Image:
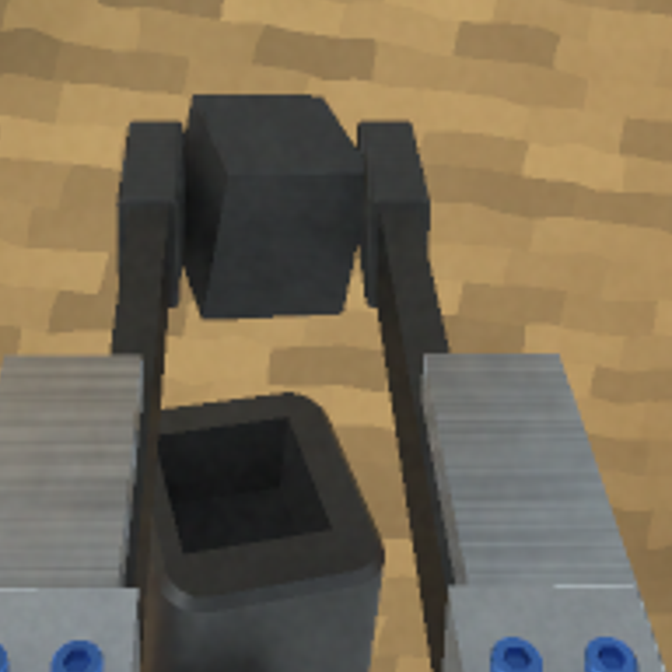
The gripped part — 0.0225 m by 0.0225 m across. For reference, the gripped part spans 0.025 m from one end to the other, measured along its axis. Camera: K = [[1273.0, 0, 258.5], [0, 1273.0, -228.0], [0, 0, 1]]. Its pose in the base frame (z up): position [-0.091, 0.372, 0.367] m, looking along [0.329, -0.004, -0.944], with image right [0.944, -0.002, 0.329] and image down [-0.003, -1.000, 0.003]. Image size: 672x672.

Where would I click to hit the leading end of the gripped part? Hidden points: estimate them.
(252, 273)
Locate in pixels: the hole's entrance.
(239, 481)
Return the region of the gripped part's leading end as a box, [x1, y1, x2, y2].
[173, 230, 337, 320]
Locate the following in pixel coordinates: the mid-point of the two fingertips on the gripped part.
(270, 171)
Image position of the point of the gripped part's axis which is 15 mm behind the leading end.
(268, 189)
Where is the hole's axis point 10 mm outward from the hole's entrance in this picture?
(244, 429)
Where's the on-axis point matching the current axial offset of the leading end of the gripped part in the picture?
(257, 298)
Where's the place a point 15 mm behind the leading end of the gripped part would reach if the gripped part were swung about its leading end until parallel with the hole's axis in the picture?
(260, 189)
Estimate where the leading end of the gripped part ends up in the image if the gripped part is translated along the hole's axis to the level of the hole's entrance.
(235, 451)
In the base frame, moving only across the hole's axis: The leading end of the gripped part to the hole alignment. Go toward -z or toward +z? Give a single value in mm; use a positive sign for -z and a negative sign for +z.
-5.8
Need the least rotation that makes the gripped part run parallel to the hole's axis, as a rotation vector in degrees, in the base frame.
[0, -1, 5]
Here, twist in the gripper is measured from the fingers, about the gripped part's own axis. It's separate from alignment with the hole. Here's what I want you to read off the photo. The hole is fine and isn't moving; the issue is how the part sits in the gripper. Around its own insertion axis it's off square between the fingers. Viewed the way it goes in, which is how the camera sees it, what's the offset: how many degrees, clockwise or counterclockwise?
16 degrees counterclockwise
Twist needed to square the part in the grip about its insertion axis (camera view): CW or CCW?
CW
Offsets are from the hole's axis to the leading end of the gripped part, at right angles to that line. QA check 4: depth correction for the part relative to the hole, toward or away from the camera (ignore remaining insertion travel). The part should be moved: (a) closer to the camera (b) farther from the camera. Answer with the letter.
a
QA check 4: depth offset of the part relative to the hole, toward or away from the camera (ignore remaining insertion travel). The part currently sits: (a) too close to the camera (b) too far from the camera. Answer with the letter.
b
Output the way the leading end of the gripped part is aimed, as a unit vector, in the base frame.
[-0.08, -0.96, -0.27]
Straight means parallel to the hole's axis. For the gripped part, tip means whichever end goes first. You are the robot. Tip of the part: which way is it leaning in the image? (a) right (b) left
b
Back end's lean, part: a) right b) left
a
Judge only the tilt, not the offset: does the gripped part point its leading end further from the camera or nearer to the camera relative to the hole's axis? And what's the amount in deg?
2 degrees nearer
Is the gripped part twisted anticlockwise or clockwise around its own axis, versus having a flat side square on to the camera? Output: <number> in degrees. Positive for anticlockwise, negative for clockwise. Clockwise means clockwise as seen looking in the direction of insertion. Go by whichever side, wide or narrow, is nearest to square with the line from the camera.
+23
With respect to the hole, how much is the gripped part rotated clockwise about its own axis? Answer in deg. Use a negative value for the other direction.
-1
